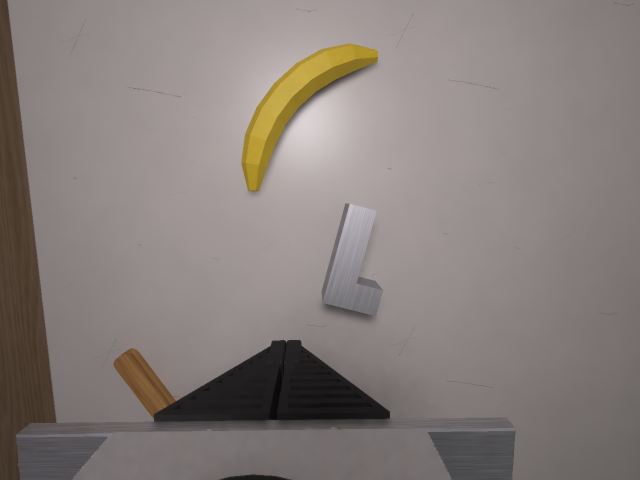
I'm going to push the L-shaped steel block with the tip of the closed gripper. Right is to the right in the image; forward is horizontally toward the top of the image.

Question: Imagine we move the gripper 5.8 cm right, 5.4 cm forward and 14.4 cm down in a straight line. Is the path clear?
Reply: No
